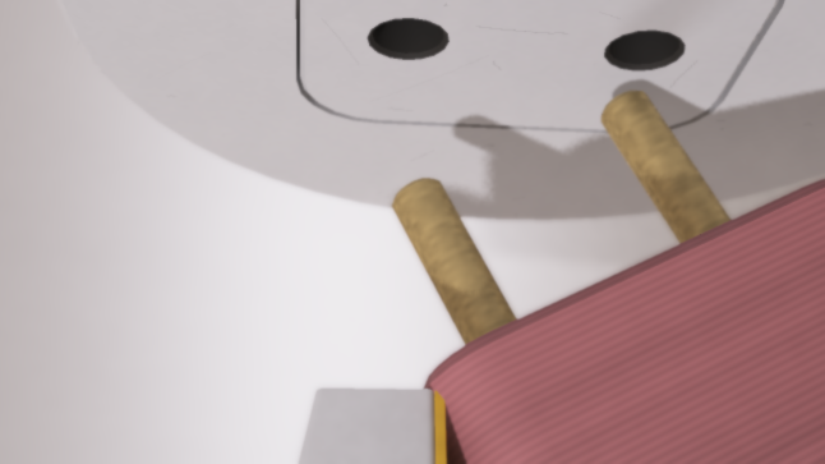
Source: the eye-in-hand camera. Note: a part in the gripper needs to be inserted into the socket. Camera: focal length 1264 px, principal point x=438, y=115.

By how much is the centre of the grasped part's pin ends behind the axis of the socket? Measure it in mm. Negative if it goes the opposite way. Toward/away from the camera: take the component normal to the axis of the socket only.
+4.9

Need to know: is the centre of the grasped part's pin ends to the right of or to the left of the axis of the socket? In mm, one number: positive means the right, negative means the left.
-0.9

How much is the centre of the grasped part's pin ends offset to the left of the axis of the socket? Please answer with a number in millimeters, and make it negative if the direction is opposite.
+0.9

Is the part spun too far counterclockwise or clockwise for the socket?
Counterclockwise

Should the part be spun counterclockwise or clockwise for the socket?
Clockwise
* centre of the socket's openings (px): x=527, y=45
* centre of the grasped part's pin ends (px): x=519, y=145
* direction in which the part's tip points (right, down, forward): [-0.45, -0.78, 0.45]
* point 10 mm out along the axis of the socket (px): x=531, y=158
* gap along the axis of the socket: 6.5 mm
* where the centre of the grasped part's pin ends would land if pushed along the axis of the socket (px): x=517, y=75
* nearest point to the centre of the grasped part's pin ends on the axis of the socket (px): x=530, y=117
